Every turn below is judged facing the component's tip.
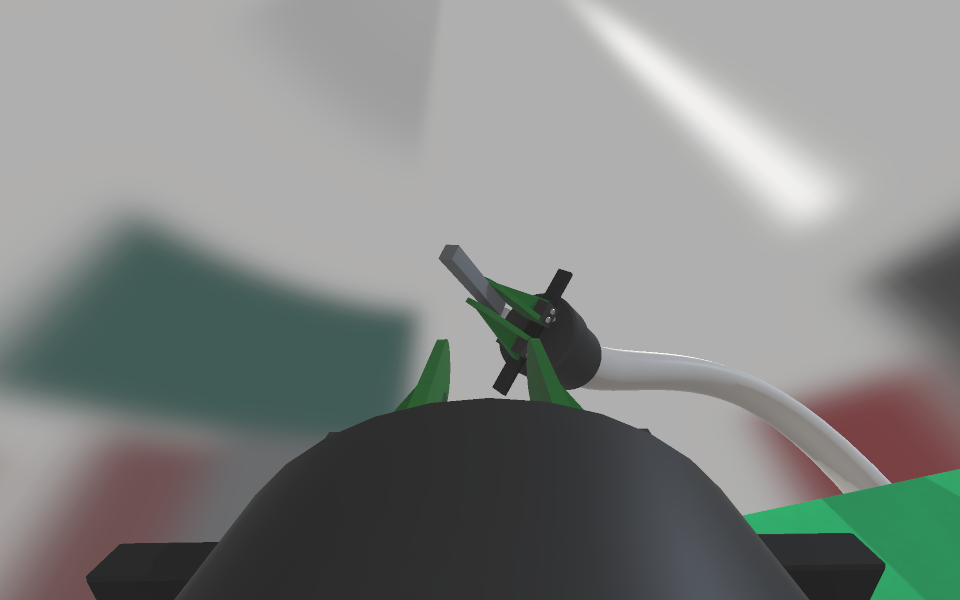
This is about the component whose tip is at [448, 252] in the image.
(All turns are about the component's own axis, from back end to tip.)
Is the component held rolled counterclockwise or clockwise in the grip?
Counterclockwise
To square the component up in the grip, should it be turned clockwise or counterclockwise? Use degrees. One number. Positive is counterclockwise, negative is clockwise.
-15
